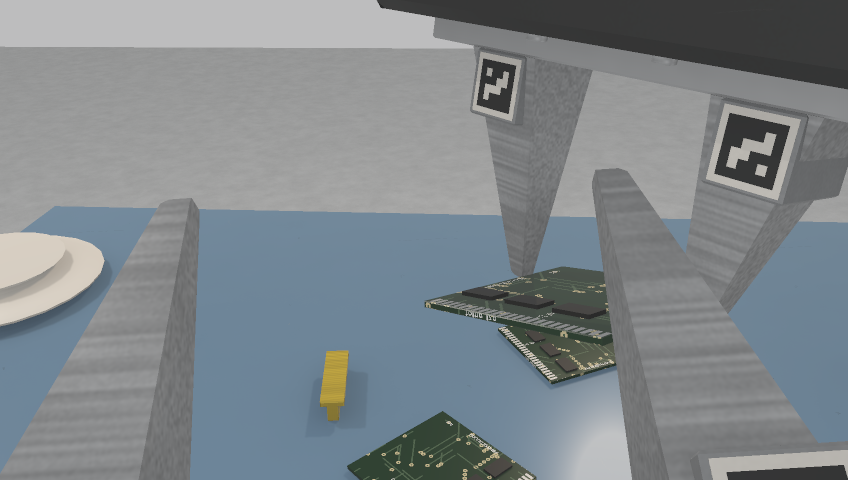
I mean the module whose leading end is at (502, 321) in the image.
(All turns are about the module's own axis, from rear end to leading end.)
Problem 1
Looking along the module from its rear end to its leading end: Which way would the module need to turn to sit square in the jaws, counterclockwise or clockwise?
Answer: counterclockwise
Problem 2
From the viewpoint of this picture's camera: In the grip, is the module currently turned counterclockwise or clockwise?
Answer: counterclockwise
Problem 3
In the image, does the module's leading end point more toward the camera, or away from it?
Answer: toward
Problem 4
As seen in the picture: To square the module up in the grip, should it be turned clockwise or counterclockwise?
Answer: clockwise
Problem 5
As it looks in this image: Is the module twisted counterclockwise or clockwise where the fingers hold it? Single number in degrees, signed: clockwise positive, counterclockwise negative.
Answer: -14
